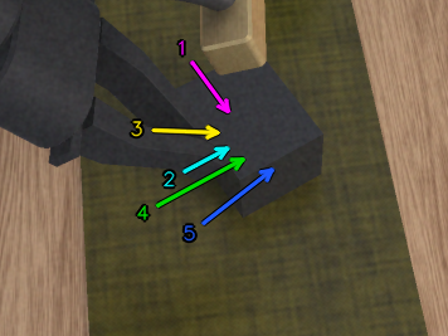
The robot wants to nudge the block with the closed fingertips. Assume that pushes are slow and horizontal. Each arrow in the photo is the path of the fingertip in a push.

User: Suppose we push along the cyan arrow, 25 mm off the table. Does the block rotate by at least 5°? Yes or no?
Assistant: No
